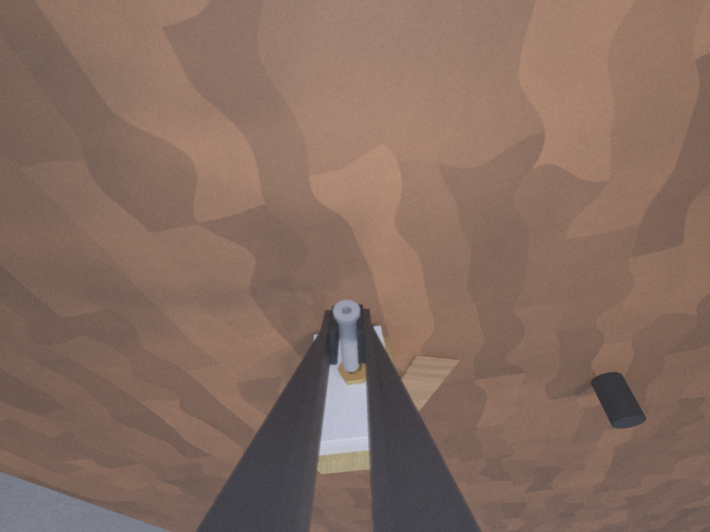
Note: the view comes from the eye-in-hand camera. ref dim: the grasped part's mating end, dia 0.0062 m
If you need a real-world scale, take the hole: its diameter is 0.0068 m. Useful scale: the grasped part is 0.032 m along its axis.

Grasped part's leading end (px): (350, 364)
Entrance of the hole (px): (353, 366)
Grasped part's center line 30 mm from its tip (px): (346, 314)
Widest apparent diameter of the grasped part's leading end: 17 px
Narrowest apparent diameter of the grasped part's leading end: 15 px
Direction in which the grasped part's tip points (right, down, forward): [0.04, 0.70, 0.71]
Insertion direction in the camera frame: [0.18, 0.68, 0.71]
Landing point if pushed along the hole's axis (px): (359, 386)

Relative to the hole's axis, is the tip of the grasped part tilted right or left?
Left

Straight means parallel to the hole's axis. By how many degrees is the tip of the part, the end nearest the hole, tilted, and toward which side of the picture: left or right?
8.3° to the left

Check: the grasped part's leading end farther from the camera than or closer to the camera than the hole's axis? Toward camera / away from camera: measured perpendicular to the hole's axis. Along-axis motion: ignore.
Closer

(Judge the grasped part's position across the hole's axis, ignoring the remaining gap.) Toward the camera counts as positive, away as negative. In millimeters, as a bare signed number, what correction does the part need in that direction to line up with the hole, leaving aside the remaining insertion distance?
-9.2
